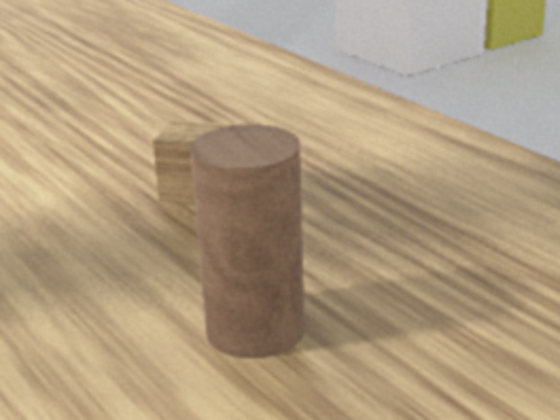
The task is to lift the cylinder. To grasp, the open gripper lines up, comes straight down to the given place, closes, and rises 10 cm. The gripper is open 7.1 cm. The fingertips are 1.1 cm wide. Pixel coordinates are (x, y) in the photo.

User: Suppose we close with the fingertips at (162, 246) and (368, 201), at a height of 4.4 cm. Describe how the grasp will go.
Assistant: It's held firmly, and lifts cleanly.
